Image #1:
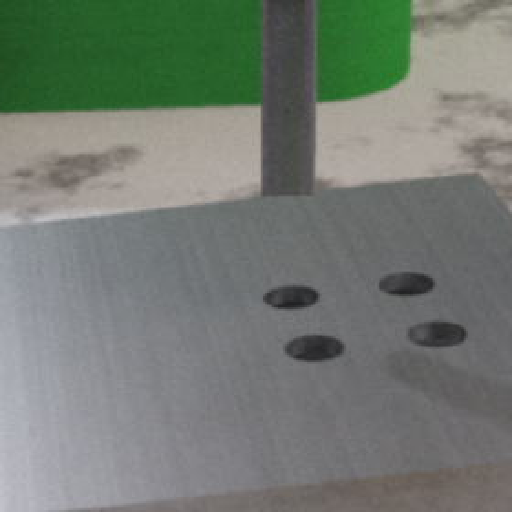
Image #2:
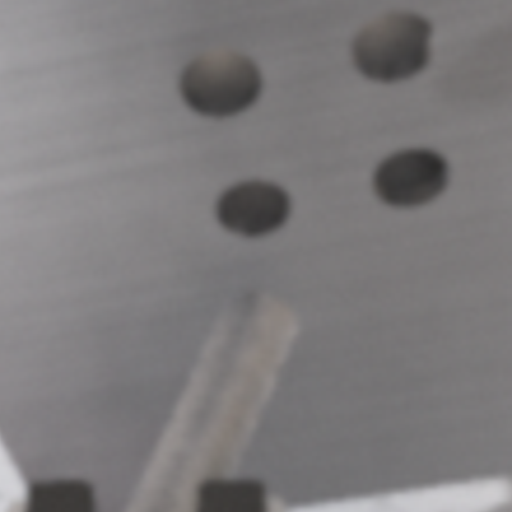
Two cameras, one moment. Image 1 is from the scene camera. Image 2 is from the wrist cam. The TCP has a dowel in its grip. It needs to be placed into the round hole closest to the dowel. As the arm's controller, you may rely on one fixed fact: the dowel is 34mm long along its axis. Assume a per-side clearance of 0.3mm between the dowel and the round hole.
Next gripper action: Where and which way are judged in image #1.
Swing the dowel's rear end 21 degrees nearer to the camera, pivoting on its leading end. Then push it straight in.

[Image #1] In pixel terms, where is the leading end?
[288, 195]

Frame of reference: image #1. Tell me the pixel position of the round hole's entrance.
[291, 297]

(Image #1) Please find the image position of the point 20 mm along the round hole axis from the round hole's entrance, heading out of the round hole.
[287, 157]

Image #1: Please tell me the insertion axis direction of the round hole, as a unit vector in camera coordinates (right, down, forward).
[0.11, 0.87, 0.49]

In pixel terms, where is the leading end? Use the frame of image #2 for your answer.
[260, 318]

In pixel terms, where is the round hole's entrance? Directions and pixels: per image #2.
[253, 209]

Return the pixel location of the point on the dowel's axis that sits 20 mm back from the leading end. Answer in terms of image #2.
[187, 479]

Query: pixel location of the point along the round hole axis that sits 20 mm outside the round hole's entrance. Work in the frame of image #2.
[263, 361]

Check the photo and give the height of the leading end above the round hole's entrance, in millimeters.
15 mm

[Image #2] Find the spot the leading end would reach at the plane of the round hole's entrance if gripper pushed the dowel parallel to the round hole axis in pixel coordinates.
[253, 209]

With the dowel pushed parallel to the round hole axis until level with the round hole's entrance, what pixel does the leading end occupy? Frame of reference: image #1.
[291, 297]
